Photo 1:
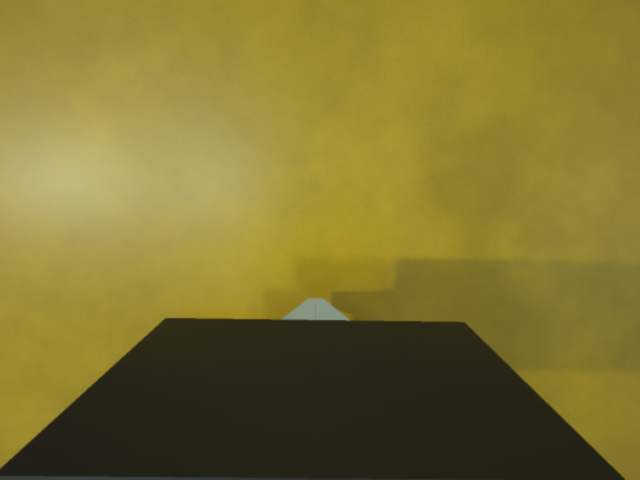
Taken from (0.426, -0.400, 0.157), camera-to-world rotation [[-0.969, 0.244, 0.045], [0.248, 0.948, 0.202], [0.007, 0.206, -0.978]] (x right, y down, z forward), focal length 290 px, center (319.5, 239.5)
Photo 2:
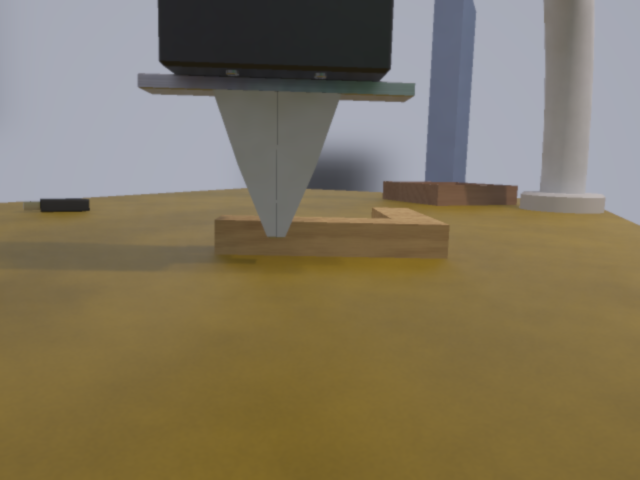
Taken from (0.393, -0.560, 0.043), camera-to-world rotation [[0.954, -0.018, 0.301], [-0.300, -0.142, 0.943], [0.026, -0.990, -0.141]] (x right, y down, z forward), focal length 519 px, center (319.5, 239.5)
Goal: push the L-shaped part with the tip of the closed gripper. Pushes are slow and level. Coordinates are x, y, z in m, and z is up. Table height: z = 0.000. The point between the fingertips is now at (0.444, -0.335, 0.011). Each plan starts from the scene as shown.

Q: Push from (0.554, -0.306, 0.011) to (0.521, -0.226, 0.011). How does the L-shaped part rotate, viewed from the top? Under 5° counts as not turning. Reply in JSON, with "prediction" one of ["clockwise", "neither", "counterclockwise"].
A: {"prediction": "counterclockwise"}

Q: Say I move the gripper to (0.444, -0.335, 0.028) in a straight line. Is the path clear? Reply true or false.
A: true

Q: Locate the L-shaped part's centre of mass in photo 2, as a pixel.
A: (361, 231)

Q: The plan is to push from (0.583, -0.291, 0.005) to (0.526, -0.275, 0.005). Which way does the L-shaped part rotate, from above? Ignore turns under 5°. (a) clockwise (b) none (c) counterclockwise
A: c

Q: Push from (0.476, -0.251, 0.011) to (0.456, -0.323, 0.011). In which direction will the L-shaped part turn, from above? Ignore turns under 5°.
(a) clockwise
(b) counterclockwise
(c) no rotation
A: b

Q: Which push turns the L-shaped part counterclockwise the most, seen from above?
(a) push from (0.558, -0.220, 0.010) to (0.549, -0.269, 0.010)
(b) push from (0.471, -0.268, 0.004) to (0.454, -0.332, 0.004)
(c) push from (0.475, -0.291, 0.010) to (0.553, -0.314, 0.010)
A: (b)

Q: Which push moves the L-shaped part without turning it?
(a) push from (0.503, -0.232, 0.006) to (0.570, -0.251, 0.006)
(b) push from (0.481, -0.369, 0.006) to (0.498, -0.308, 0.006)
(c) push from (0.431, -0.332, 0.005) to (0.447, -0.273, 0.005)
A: (b)

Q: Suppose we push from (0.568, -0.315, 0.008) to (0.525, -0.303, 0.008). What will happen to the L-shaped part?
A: It slides along with almost no turn.

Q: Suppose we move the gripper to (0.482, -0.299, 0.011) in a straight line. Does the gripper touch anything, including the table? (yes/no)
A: yes

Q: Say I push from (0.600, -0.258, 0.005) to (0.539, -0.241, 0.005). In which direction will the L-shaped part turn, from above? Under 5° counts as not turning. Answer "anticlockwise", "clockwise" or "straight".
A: anticlockwise

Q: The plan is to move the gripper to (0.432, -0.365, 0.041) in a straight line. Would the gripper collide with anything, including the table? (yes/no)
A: no

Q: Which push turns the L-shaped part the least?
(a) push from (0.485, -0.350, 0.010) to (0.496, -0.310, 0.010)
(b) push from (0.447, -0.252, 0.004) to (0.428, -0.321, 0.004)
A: (a)

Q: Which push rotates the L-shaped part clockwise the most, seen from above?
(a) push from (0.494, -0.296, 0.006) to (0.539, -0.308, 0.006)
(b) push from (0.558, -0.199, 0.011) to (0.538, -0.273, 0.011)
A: (b)

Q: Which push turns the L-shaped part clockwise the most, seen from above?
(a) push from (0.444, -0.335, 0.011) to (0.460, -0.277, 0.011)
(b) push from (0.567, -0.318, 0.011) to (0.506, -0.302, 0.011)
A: (a)
